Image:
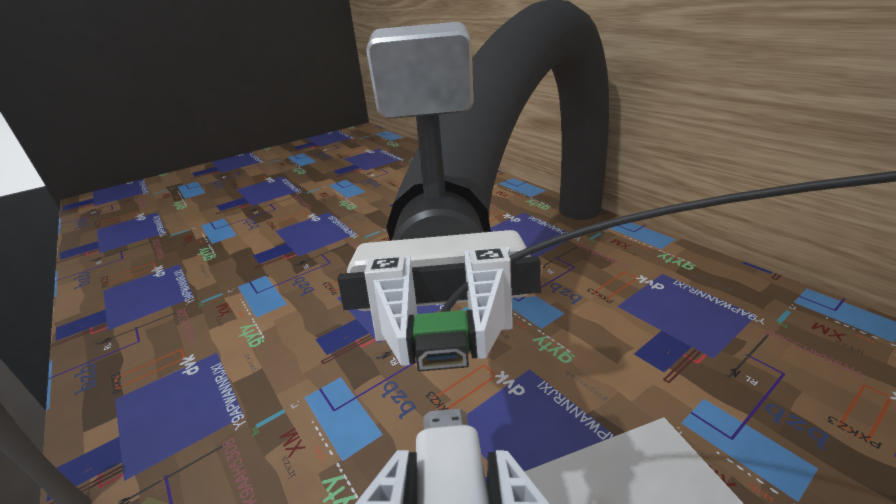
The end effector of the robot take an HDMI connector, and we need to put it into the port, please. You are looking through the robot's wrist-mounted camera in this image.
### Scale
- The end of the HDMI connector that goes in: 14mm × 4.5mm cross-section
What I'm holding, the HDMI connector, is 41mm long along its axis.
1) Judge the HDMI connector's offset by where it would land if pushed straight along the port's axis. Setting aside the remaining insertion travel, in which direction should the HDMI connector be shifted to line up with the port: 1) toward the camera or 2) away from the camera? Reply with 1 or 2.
1
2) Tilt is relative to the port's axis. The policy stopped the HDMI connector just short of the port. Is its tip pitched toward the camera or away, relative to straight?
Its tip is pitched toward the camera.
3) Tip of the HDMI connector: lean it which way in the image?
Right
